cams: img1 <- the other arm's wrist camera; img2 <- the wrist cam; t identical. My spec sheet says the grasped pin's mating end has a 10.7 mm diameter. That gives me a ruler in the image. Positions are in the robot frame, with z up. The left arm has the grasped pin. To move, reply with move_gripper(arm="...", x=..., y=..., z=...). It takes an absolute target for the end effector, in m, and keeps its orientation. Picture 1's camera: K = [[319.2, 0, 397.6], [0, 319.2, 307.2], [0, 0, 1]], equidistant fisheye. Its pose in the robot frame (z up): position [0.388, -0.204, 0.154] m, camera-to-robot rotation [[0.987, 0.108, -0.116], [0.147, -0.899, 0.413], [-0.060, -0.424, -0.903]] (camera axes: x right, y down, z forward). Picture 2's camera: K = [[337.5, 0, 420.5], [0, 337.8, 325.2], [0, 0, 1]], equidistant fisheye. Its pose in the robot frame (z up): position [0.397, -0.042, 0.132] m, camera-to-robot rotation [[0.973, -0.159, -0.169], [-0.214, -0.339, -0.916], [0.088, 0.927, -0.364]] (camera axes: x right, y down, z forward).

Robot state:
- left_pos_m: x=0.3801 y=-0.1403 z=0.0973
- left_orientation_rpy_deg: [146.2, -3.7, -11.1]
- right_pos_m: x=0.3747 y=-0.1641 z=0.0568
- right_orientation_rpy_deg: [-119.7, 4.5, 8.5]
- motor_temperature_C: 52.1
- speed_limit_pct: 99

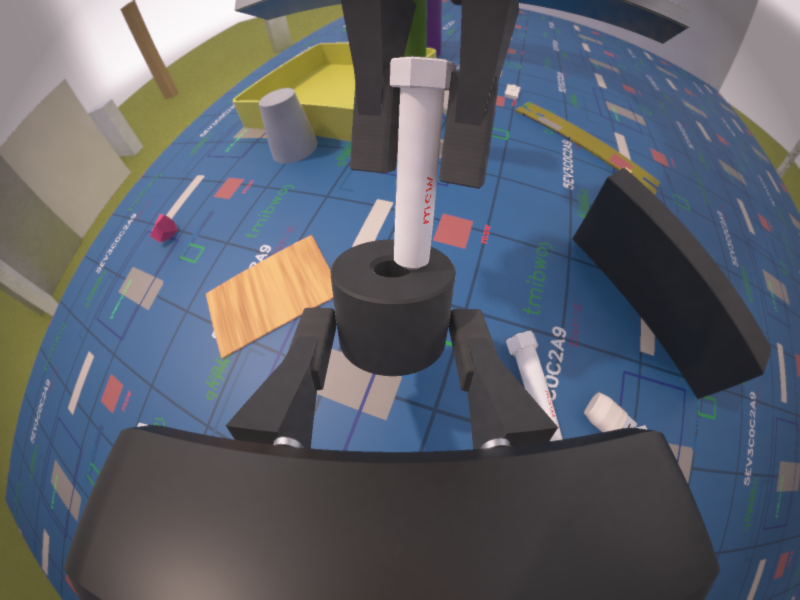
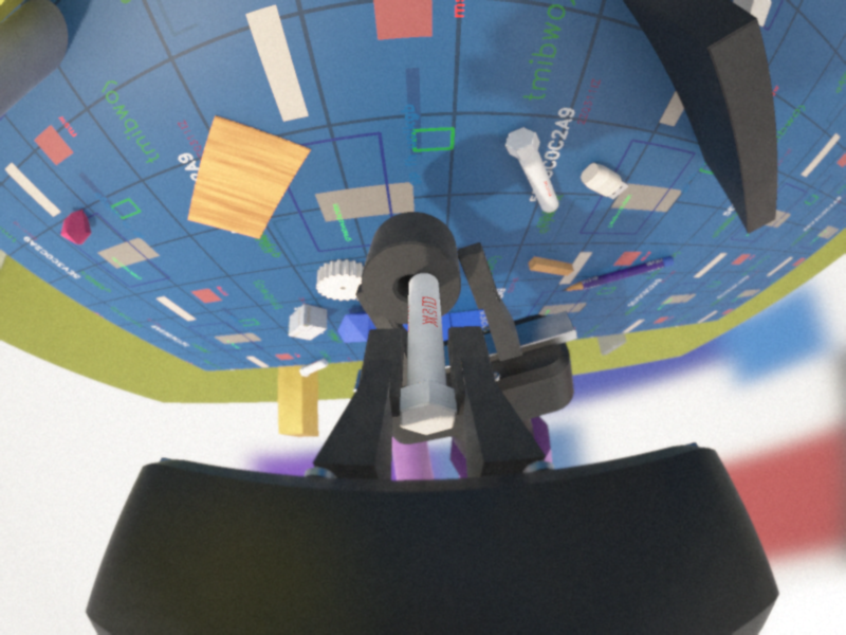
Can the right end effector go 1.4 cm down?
move_gripper(arm="right", x=0.3747, y=-0.1641, z=0.0428)

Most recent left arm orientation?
[146.2, -3.7, -11.1]

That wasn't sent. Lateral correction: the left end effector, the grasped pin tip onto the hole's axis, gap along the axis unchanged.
move_gripper(arm="left", x=0.3745, y=-0.1420, z=0.0982)
